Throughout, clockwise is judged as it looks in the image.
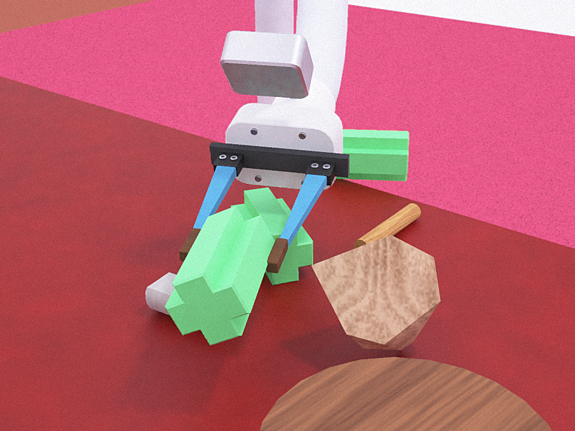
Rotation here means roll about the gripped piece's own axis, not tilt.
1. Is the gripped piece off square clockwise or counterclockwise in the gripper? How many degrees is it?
counterclockwise, 25.8°
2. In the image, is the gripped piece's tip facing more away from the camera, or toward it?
toward
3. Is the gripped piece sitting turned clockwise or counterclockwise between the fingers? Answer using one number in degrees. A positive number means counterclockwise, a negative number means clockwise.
25.8
